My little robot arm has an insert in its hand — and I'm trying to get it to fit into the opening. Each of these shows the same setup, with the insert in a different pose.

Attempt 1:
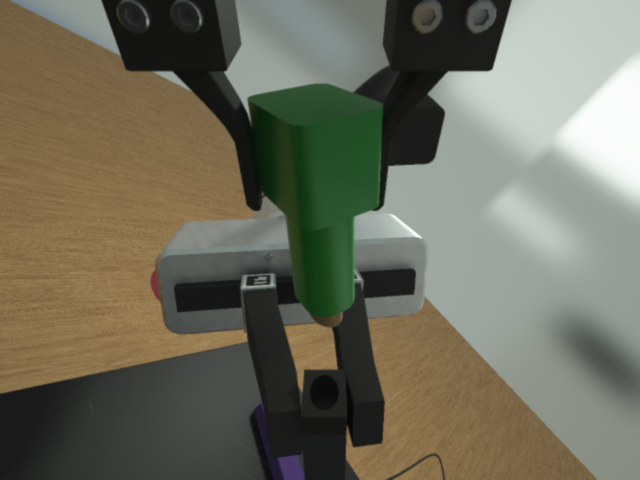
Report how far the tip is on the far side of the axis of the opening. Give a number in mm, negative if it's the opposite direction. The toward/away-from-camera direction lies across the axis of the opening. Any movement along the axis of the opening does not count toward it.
6.0
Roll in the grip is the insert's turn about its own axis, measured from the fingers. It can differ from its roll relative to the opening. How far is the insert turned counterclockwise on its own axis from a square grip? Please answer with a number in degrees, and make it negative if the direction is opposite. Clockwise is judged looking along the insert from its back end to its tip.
32

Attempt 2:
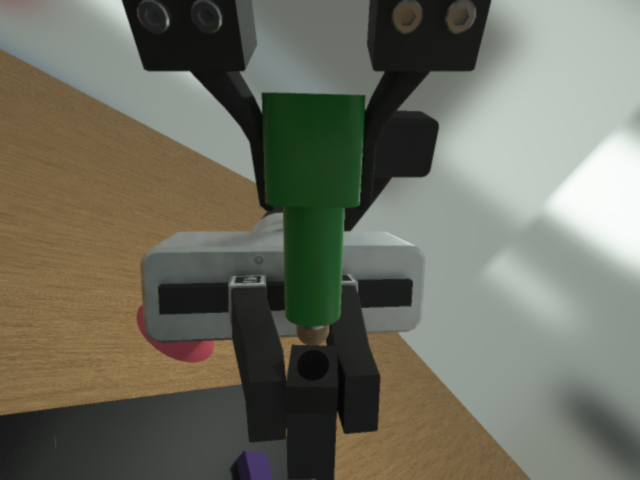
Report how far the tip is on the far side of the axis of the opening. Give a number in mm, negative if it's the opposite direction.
-0.1
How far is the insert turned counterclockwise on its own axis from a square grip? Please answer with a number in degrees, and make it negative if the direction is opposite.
0

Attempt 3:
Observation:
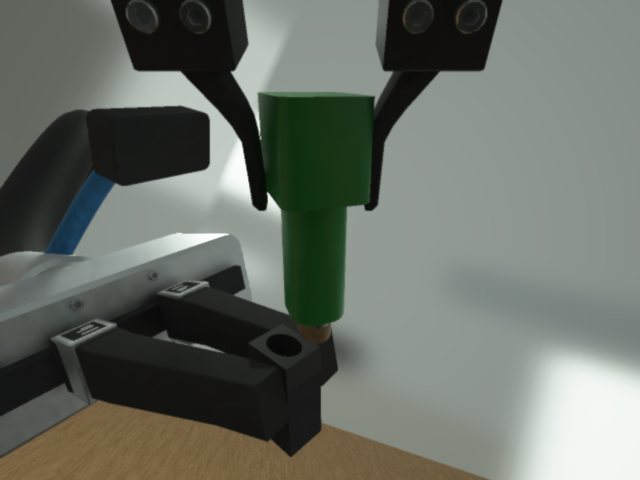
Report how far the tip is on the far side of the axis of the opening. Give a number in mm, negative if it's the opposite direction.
-8.9
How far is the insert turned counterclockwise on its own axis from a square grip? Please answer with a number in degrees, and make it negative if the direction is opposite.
20
